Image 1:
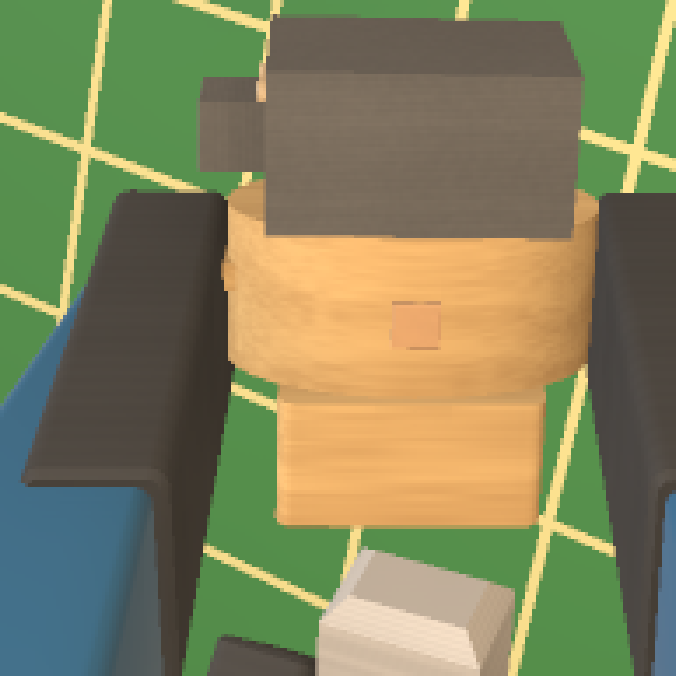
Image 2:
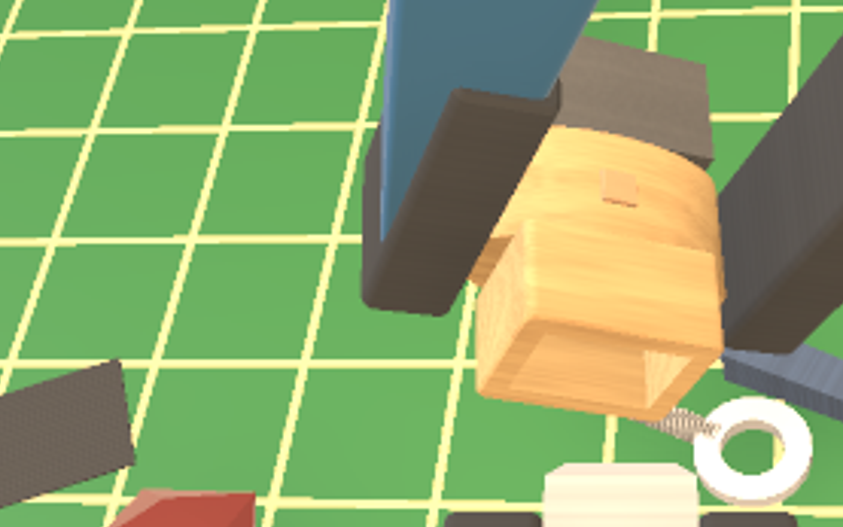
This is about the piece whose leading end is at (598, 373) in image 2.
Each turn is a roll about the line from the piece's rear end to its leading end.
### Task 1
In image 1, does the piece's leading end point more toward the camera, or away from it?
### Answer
Away

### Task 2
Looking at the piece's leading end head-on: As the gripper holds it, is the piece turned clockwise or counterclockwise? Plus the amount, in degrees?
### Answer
3° clockwise

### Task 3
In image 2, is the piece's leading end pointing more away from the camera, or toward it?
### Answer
Toward
